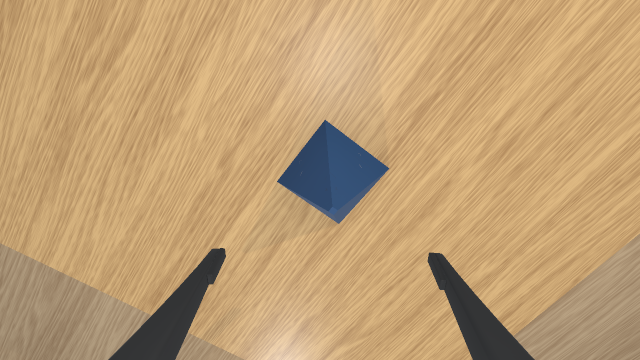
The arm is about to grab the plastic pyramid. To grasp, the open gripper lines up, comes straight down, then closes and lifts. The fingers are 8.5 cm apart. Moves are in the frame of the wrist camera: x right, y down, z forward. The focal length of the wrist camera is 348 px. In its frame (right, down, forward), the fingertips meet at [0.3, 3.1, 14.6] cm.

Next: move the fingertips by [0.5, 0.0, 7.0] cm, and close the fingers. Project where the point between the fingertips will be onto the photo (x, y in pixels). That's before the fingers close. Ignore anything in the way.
[331, 230]

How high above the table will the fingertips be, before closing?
2.5 cm

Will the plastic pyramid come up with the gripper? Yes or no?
No
